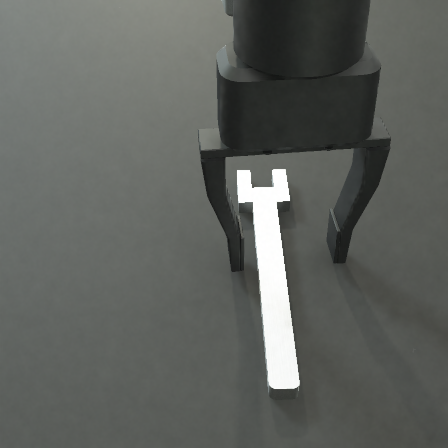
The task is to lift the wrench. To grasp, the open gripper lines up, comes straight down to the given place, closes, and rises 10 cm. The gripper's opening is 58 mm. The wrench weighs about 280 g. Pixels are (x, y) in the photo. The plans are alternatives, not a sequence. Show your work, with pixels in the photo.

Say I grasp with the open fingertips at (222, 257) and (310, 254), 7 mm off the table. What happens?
Way in: clear.
The fingers overlap it by 3 mm from their tips.
Width at the pads: 16 mm
Once gripped, the pads press on it head-on.
Weight: about 280 g
Center of mass: (269, 256), 2 mm horizontally from the middle of where it's gripped
The pads can hold that.
Answer: It's held firmly, and lifts cleanly.

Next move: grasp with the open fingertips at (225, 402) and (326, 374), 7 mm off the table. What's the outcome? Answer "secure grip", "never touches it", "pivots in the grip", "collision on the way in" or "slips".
Way in: clear.
The fingers overlap it by 3 mm from their tips.
Width at the pads: 19 mm
Once gripped, the pads press on it about 10° from head-on.
Weight: about 280 g
Center of mass: (269, 256), 102 mm horizontally from the middle of where it's gripped
That's more twist than the pads can resist.
Answer: pivots in the grip

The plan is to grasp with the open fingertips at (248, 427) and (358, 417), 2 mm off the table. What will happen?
Way in: clear.
Between the pads: nothing. They close 5 mm to the side of it.
Answer: The fingers miss it, and close on air.
